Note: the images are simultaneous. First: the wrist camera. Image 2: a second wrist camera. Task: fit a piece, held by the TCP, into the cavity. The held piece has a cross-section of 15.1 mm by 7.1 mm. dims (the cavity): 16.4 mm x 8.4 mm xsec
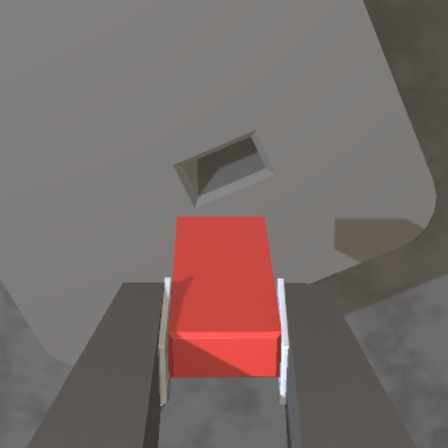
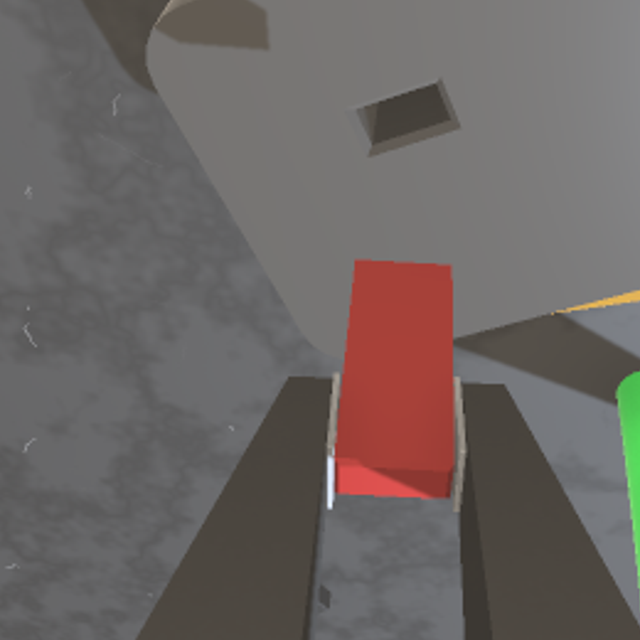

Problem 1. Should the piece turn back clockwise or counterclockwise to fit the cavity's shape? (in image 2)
counterclockwise

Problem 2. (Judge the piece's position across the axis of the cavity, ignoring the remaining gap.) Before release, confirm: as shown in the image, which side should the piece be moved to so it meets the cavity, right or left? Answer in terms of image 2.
Left

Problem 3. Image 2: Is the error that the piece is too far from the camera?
Yes

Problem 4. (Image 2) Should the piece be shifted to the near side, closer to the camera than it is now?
Yes

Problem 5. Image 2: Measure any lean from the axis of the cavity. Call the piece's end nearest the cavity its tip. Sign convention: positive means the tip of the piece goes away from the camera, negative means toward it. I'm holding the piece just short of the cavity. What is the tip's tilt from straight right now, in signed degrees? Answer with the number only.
-3
